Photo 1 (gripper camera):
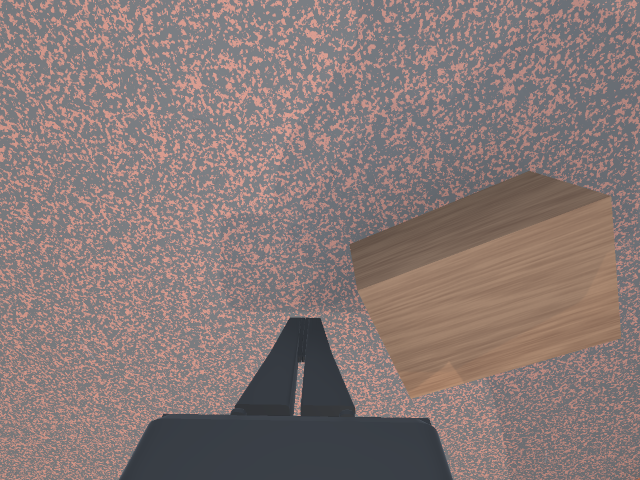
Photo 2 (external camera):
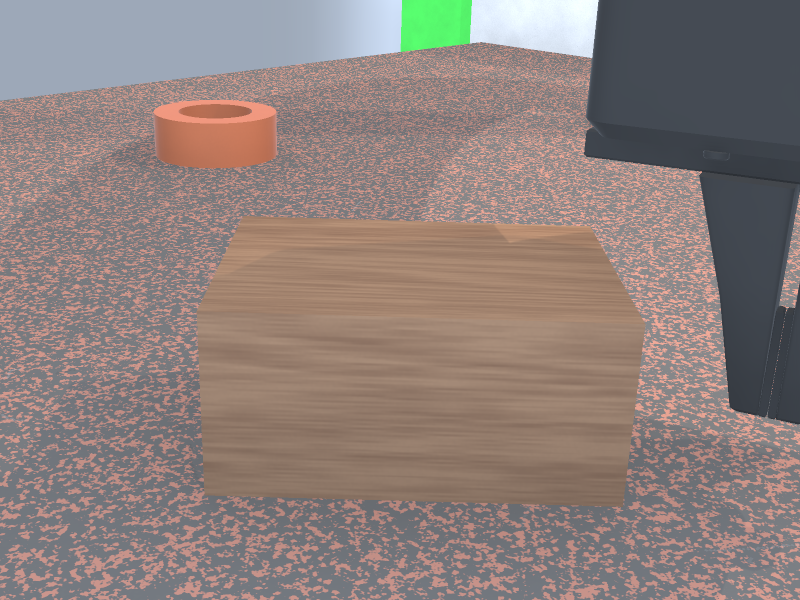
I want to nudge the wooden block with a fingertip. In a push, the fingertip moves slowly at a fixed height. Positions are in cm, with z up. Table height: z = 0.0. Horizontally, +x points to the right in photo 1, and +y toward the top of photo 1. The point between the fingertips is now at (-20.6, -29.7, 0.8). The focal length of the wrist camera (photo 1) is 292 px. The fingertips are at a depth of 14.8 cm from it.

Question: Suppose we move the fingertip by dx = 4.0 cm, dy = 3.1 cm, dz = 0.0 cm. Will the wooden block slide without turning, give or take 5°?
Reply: No.

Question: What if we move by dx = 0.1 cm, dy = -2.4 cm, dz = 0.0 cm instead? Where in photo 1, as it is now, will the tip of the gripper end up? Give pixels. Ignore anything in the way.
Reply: (307, 355)
